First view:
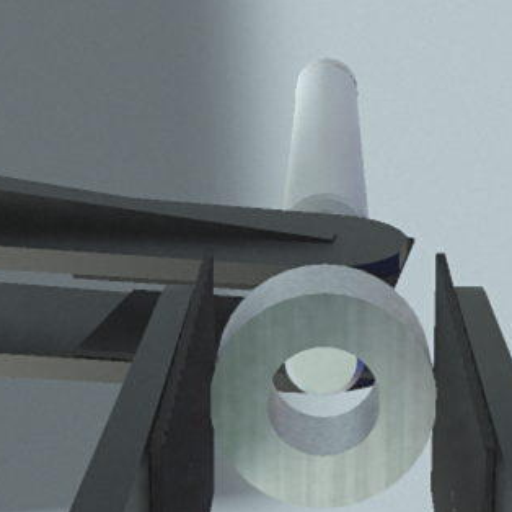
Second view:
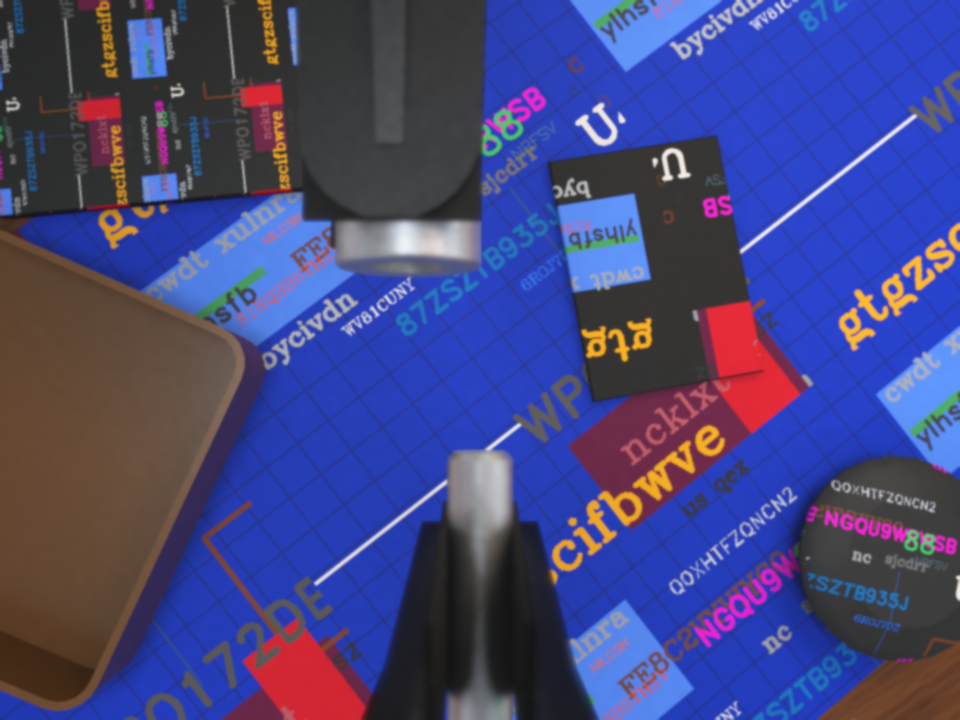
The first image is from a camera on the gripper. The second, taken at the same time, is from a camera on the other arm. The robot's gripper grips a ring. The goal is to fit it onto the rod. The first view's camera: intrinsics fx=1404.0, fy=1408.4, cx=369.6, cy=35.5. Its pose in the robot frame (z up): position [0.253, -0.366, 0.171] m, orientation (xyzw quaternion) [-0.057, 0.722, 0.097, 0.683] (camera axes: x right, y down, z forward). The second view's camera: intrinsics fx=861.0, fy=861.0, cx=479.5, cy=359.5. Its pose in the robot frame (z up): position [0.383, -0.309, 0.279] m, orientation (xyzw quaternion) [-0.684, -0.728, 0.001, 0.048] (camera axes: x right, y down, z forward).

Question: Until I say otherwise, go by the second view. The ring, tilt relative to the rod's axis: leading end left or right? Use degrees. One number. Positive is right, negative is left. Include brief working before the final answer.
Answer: Leading end at [408, 267]
10 mm back along its center line: [408, 188]
If it were straight, that would be at [408, 188]
The difference has a component of 0.0 px right
At about 7.94 px/mm, that's 0.0 / 7.94 = 0.0 mm
Its rear end leans asin(0.0 / 10) = 0° that way
Answer: 0
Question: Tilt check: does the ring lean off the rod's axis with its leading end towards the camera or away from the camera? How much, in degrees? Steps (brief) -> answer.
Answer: Leading end at [408, 267]
10 mm back along its center line: [408, 188]
If it were straight, that would be at [408, 188]
The difference has a component of 0.0 px away from the camera
At about 1.9 px/mm, that's 0.0 / 1.9 = 0.0 mm
Its rear end leans asin(0.0 / 10) = 0° that way
Answer: 0°
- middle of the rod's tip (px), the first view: [324, 361]
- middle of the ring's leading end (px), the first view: [323, 365]
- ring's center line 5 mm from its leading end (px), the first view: [323, 389]
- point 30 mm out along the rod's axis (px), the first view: [323, 503]
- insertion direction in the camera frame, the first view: [-0.03, -0.16, 0.99]
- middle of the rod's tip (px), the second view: [479, 451]
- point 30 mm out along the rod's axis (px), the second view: [479, 212]
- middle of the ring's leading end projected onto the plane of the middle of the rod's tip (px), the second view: [408, 451]
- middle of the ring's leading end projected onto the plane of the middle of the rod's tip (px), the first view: [324, 277]
